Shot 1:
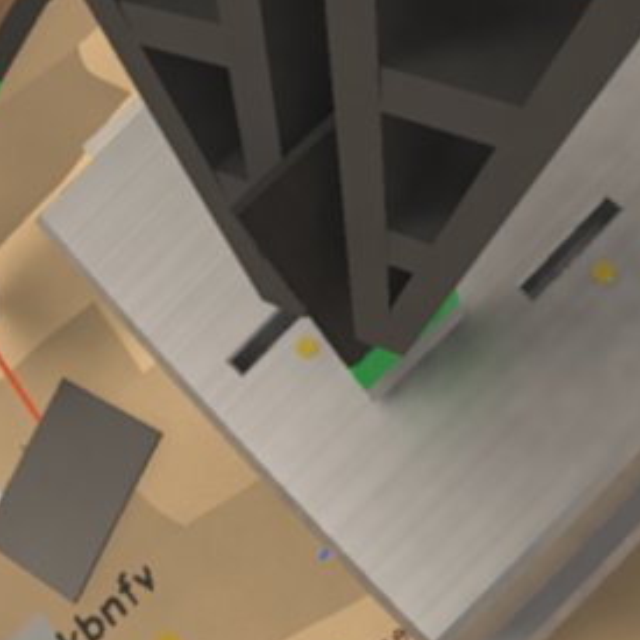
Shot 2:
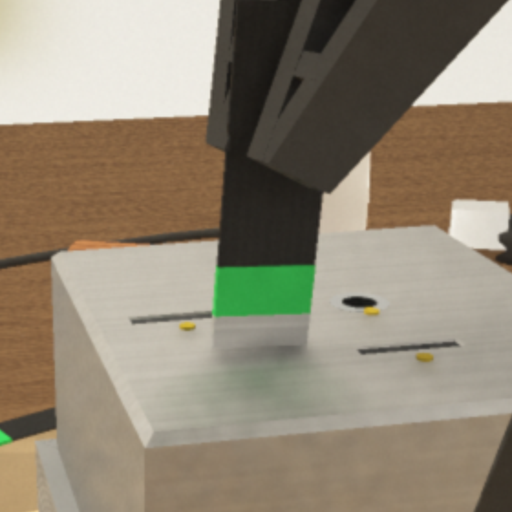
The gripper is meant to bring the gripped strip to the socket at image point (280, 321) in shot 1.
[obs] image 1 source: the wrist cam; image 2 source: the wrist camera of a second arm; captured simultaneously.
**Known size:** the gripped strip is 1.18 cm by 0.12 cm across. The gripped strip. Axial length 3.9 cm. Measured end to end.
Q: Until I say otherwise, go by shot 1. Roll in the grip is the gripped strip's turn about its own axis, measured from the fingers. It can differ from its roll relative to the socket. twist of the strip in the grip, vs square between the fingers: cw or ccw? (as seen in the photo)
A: cw

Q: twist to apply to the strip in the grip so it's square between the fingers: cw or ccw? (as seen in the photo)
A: ccw

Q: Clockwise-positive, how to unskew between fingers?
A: -21°

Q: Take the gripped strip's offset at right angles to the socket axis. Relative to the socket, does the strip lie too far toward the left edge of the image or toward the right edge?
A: It lies too far toward the right edge.

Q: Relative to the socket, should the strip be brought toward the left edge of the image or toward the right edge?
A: It should be brought toward the left edge.

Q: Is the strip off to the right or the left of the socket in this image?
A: The right

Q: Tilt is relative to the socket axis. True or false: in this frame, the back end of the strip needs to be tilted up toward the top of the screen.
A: False

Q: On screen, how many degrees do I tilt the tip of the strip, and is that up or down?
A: 2°, up

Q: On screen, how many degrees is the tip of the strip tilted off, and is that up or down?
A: 2°, down

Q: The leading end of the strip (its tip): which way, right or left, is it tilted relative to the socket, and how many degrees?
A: Left, 2°

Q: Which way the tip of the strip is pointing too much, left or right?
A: It points too much to the left.

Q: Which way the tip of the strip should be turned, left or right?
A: It should be turned to the right.

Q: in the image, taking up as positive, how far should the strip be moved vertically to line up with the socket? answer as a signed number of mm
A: +4.5 mm

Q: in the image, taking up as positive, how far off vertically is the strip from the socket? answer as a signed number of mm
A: -4.5 mm

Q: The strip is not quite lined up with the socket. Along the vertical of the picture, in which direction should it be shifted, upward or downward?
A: Upward
